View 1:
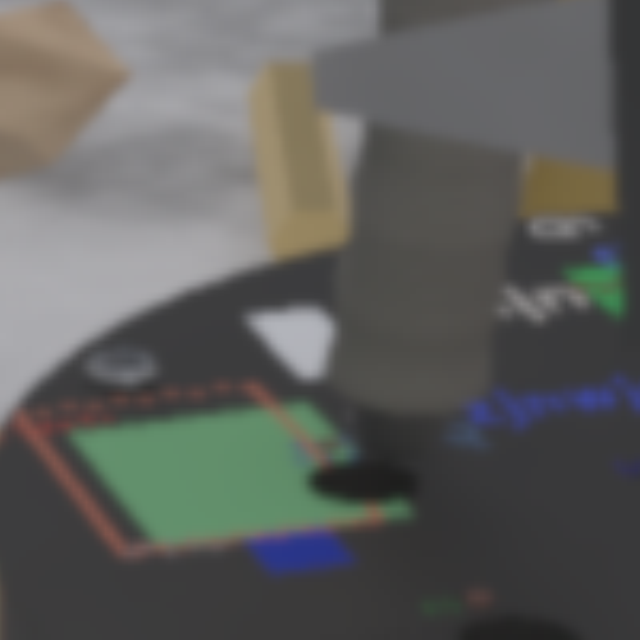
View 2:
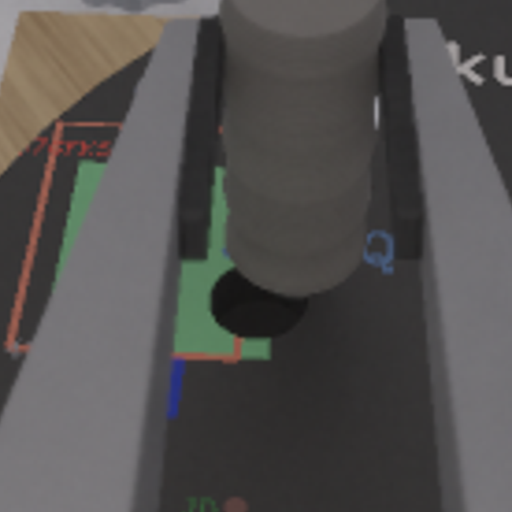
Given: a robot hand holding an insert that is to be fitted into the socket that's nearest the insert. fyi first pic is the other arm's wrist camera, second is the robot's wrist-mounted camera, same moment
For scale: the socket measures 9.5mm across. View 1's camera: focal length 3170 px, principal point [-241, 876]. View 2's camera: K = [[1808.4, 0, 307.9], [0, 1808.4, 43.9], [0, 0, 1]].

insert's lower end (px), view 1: [394, 440]
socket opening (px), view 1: [363, 482]
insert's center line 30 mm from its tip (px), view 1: [451, 93]
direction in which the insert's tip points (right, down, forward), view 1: [-0.02, 0.80, 0.60]
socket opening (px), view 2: [258, 299]
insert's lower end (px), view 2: [294, 269]
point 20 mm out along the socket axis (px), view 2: [253, 156]
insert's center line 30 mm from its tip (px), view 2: [301, 71]
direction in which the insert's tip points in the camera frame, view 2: [-0.02, 0.64, 0.77]
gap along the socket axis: 2.4 mm
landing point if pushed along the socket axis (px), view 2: [294, 285]
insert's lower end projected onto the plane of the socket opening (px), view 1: [393, 467]

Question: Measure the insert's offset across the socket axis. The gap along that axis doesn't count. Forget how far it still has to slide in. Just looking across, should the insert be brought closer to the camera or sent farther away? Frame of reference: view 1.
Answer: closer

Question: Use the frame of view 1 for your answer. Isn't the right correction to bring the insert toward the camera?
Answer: Yes

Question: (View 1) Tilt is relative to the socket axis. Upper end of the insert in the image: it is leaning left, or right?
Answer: right

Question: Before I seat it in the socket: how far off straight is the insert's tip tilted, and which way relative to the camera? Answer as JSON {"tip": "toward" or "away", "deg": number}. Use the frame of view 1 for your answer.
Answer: {"tip": "away", "deg": 5}

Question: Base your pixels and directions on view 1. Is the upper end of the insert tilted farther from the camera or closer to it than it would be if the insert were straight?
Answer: closer

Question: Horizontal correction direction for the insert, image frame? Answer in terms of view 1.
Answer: left
